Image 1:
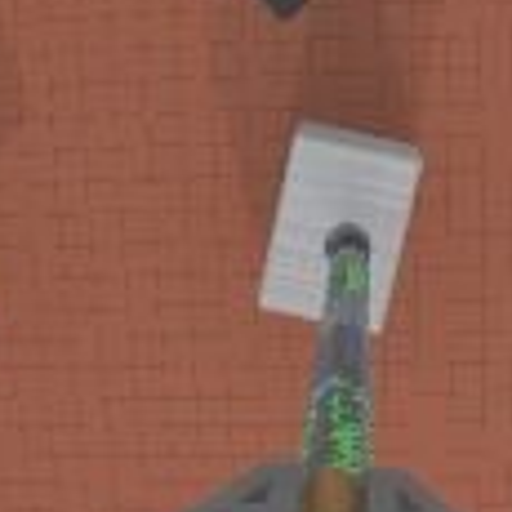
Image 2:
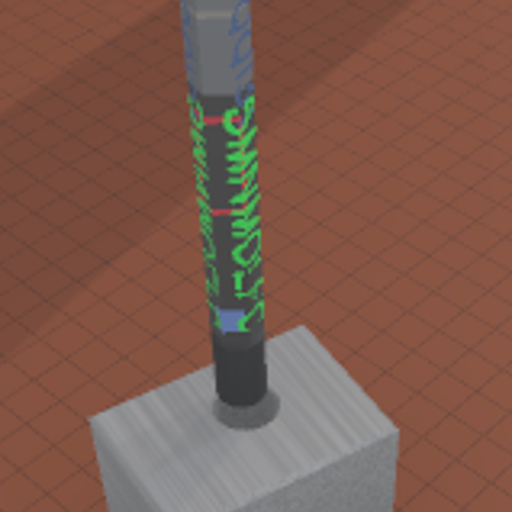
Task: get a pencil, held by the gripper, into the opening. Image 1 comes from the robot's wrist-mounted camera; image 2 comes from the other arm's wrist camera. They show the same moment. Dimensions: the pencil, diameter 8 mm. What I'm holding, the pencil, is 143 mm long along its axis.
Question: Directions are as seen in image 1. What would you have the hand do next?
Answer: Move the pencil 0.8 mm left. Then guide it straight in.
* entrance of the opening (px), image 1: (347, 247)
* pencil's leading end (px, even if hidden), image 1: (351, 249)
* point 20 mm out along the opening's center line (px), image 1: (345, 267)
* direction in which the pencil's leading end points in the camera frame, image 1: [0.04, -0.22, 0.97]
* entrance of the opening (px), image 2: (245, 404)
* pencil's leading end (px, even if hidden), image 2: (242, 393)
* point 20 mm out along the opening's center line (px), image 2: (239, 310)
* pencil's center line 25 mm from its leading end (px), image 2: (233, 270)
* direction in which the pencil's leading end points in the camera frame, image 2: [0.00, 0.63, 0.78]
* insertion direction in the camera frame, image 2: [0.00, 0.63, 0.78]
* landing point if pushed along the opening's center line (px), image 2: (242, 402)
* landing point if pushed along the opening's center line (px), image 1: (351, 247)
